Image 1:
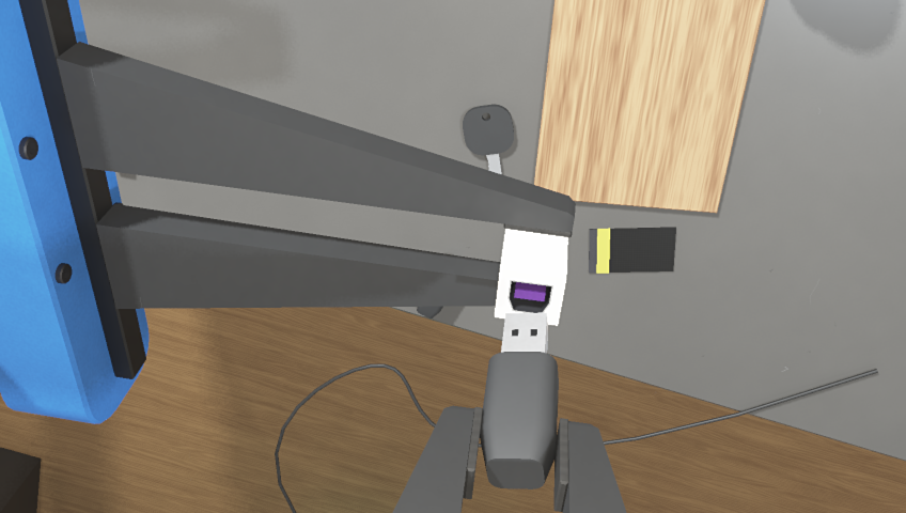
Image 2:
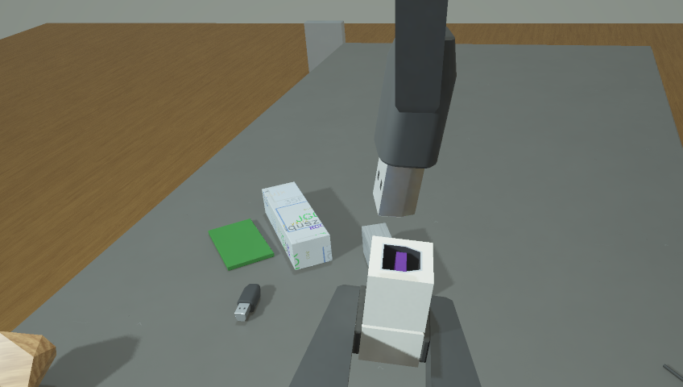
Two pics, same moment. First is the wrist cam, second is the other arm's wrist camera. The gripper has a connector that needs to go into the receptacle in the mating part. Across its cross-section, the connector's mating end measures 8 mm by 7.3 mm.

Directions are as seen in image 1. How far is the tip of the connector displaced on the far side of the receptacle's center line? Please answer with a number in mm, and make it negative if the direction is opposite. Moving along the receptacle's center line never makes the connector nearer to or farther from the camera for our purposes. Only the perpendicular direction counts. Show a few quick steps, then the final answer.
Image 1: tip at (527, 325), receptacle at (529, 297)
Image 2: tip at (393, 206), receptacle at (401, 258)
Let g be the gap along the axis, d the offset away from image 1's camera, and s the offset to the right in image 1
s ≈ 0.2 mm
In image 1 it looks 5.5 mm out along the axis: 0.63 g + 0.78 d = 5.5
In image 2 it looks -3.0 mm across the axis (right is positive): 0.99 d - 0.11 s = -3.0
Solving: g = 12.5 mm, d = -3.0 mm
Answer: -3.0

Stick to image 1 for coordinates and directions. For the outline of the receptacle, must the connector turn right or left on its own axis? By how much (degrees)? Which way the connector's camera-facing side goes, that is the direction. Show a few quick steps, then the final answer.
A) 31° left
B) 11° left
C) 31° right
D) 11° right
Across its tip, its midline runs from (507, 326) to (548, 325)
Matched to the receptacle, that would run from (507, 323) to (548, 328)
So it's rolled about 11° left
Answer: D

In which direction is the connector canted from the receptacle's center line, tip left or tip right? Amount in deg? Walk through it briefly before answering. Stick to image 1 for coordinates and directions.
Tip at (527, 325)
30 mm back along its center line: (517, 449)
If it were straight, that would be at (517, 443)
The difference has a component of 0.8 px right
At about 5.99 px/mm, that's 0.8 / 5.99 = 0.1 mm
Its rear end leans asin(0.1 / 30) = 0° that way
Answer: 0°

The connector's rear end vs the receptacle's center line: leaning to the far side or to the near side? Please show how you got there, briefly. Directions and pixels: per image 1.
If it were straight, the connector would be seen about 41° from end-on
It's seen about 44° from end-on
Its rear end leans 44 - 41 = 3° to the far side, so its tip points to the near side
Answer: Far side
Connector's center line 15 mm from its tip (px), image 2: (407, 137)
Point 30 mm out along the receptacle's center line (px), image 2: (421, 126)
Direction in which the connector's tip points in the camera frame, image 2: [-0.12, 0.84, 0.52]
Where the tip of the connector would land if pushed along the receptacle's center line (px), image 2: (386, 256)
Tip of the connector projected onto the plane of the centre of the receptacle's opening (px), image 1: (531, 286)
